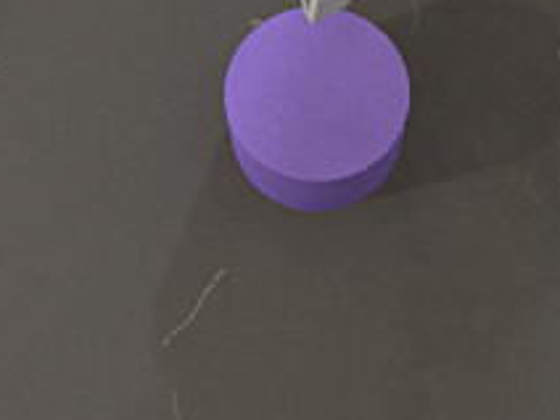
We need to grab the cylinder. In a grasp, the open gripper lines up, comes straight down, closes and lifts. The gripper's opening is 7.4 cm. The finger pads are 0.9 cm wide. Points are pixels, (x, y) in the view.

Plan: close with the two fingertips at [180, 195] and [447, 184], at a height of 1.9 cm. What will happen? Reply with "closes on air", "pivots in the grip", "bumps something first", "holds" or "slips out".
slips out
